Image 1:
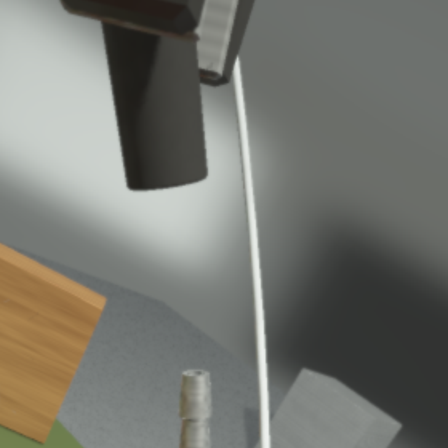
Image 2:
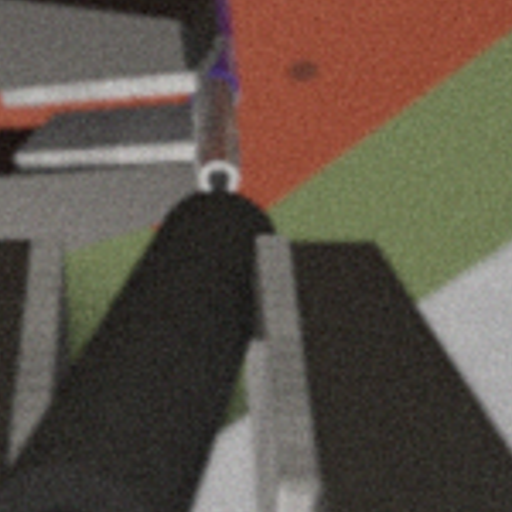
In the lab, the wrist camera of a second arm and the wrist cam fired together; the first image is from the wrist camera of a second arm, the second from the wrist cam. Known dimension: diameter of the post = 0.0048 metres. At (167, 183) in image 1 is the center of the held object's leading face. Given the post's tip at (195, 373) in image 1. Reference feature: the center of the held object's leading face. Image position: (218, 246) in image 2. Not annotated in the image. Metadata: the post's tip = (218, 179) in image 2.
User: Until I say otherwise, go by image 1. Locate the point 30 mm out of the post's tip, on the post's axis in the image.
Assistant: (198, 117)

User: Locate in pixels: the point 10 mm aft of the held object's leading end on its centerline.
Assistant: (155, 84)

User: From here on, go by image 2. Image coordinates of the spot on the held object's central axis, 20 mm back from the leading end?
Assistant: (173, 342)

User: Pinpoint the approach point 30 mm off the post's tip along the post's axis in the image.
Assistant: (226, 325)

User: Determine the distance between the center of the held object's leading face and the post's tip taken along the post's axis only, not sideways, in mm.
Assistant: 23.2

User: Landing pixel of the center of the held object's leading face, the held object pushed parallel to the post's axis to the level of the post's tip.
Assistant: (213, 144)

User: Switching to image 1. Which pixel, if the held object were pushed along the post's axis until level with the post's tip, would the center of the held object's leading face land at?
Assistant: (168, 372)

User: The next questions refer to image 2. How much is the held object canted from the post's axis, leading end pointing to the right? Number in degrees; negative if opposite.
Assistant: 10

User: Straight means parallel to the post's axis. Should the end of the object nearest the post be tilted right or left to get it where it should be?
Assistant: left

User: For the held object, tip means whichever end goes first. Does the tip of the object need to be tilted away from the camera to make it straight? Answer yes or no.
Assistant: no

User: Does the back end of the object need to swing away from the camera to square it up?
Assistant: Yes

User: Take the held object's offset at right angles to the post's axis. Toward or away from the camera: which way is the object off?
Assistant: Toward the camera

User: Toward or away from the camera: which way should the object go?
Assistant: Away from the camera
